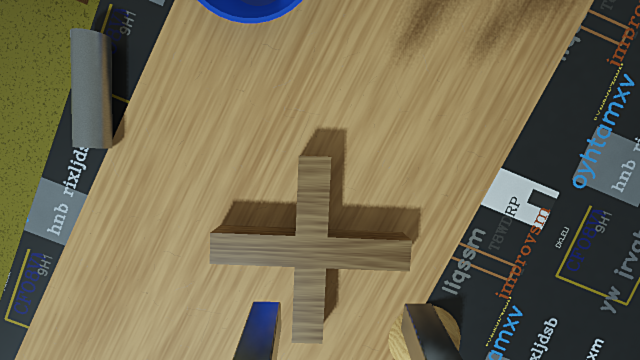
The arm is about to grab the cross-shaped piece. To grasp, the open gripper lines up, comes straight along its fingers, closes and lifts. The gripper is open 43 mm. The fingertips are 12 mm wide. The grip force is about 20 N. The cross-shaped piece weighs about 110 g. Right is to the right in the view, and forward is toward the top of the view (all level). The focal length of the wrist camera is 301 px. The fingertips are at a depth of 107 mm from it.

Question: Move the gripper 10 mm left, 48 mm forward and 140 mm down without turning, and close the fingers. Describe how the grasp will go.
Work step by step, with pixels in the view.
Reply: Open fingertips: [288, 164] and [342, 165]
Their height above the table: 12 mm
Way in: clear.
The fingers overlap it by 16 mm from their tips.
Width at the pads: 24 mm
Once gripped, the pads press on it head-on.
Weight: about 110 g
Center of mass: [311, 247]
The pads can hold that.
Answer: It's held firmly, and lifts cleanly.

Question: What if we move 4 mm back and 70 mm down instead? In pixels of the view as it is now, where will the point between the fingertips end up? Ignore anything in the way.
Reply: [331, 257]

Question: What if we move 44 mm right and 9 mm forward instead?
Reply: [465, 291]
